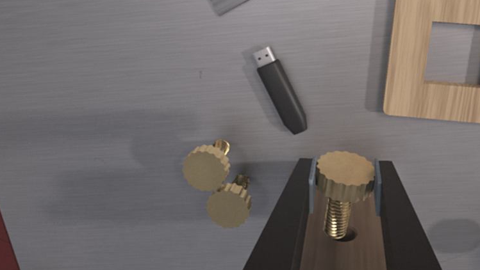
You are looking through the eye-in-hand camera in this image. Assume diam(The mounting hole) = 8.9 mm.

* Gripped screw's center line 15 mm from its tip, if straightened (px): [334, 192]

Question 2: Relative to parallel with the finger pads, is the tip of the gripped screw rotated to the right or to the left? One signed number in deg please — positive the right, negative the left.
-8
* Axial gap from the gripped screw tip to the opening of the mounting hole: 2.6 mm
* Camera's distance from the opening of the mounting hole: 15.9 cm
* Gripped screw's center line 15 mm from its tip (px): [341, 195]

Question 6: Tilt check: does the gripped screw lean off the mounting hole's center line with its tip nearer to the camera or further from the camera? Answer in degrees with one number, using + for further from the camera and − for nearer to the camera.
7

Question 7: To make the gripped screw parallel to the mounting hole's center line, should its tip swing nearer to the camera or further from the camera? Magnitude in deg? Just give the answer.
Nearer, 7 degrees

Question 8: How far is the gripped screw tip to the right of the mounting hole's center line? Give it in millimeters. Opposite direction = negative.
-3.0
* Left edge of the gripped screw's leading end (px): [323, 229]
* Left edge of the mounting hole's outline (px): [330, 232]

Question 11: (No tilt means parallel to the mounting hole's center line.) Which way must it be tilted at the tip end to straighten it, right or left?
right
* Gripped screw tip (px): [334, 231]

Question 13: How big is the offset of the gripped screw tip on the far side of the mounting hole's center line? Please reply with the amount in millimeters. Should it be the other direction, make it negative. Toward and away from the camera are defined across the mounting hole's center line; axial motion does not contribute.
-3.0
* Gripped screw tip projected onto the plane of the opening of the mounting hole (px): [334, 237]
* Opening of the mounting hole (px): [343, 233]
